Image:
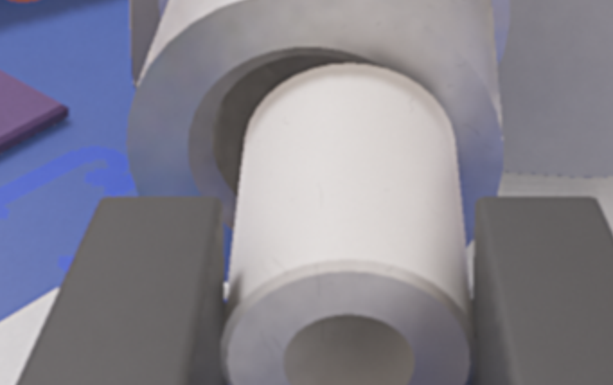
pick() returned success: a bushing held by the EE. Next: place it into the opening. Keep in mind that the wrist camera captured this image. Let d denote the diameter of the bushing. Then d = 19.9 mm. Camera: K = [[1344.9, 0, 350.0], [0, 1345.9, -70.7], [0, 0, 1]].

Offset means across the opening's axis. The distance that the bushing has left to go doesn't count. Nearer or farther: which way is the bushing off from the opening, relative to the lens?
Nearer

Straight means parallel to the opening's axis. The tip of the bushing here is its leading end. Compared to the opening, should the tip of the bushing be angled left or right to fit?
Right.

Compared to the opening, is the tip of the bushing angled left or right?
Left.

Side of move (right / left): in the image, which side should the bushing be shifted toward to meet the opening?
Left

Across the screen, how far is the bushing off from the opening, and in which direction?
3.4 mm to the right

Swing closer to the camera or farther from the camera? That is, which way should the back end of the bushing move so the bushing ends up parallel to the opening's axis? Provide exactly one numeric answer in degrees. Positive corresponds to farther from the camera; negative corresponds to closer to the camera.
-2.4

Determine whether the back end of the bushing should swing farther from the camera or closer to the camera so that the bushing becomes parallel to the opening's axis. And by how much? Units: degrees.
closer, 2.4°
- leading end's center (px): (349, 151)
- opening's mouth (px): (313, 156)
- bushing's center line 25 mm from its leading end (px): (348, 348)
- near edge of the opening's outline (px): (323, 66)
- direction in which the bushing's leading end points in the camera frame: [0.00, -0.47, 0.88]
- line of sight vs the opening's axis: 35.1°

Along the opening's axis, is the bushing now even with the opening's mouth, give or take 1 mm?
yes
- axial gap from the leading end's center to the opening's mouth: 0.8 mm
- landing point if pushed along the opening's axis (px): (350, 146)
